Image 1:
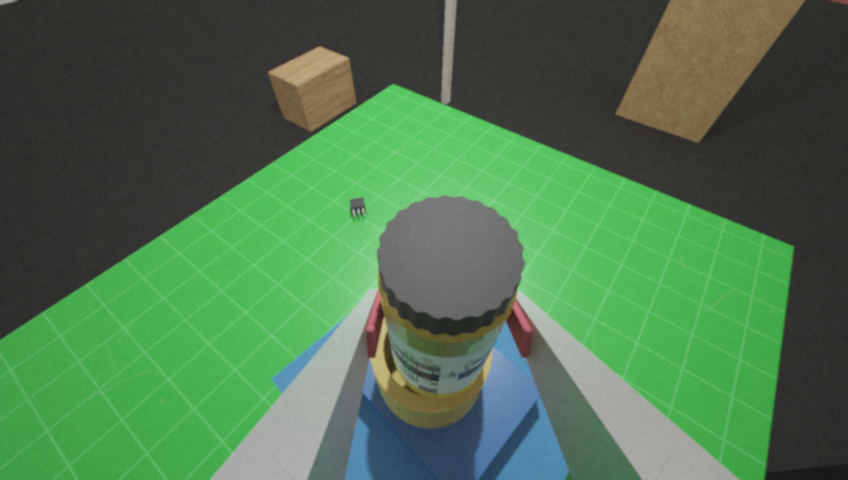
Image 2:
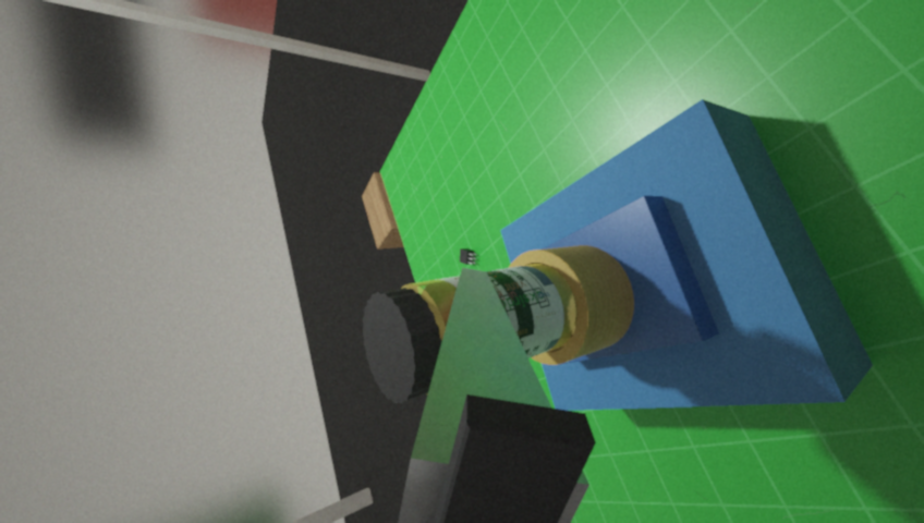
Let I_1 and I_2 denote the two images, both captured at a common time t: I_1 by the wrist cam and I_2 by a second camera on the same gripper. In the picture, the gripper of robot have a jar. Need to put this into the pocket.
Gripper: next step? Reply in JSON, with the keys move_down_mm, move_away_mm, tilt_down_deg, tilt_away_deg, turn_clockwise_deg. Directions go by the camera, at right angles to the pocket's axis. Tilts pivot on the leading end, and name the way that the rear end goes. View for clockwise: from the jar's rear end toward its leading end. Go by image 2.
{"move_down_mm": 0.6, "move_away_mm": 5.0, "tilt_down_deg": -1, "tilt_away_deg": 2, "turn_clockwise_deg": 0}
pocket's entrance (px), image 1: (431, 345)
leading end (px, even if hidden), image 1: (438, 350)
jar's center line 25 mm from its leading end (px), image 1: (440, 333)
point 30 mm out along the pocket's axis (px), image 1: (432, 320)
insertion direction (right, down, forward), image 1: [0.00, 0.61, 0.79]
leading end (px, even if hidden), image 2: (542, 305)
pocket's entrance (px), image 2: (539, 307)
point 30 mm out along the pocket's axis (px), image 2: (497, 316)
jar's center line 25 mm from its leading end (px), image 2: (509, 314)
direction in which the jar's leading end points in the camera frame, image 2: [0.79, -0.11, 0.61]
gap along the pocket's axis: 2 mm
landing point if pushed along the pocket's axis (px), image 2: (545, 304)
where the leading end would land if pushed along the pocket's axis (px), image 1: (438, 352)
